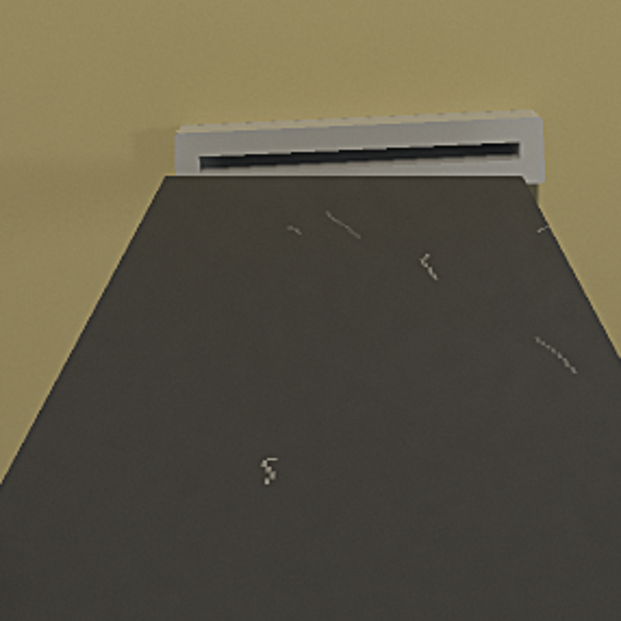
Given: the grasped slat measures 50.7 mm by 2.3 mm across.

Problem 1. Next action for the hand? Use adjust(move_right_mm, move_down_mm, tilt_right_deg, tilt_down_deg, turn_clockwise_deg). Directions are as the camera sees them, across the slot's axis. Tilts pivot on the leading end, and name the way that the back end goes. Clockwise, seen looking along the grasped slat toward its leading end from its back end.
adjust(2.9, 0.8, 1, -4, -2)
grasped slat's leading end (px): (343, 183)
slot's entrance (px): (360, 158)
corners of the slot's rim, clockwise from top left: (199, 156), (519, 142), (520, 159), (199, 174)
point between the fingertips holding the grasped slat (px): (344, 506)
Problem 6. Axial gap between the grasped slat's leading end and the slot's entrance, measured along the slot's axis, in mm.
Can't tell exactly from nearly end-on: about 2 to 20 mm. A look from the side would help.
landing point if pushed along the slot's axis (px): (341, 153)
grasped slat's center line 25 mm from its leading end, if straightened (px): (347, 242)
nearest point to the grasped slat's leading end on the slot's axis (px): (364, 189)
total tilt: 4 deg
